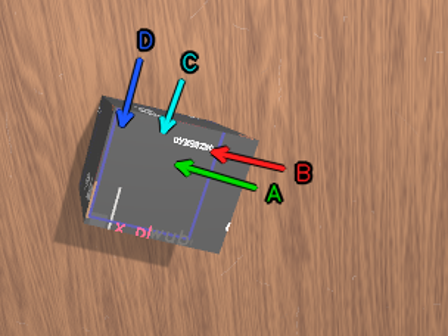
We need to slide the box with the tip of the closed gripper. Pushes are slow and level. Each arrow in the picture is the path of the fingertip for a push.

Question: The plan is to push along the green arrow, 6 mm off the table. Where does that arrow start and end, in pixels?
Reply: From (254, 187) to (178, 164)

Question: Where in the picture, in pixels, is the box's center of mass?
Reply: (154, 166)

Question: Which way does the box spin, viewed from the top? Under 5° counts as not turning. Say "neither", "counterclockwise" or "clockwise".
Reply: neither
